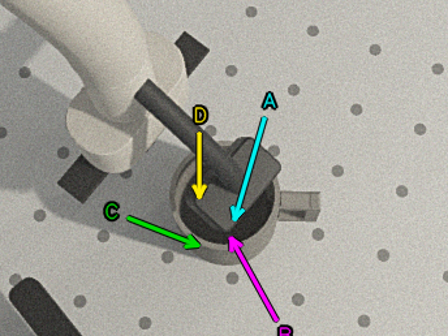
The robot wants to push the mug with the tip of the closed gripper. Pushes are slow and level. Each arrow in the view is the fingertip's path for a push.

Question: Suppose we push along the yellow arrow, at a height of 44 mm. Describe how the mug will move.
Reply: It slides, and turns counterclockwise by about 40° (seen from above).
